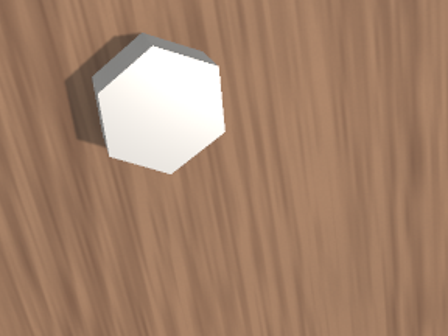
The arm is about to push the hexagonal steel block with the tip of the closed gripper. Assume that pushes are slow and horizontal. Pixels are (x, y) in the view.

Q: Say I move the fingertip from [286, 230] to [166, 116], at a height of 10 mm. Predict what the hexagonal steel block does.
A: It slides along with almost no turn.
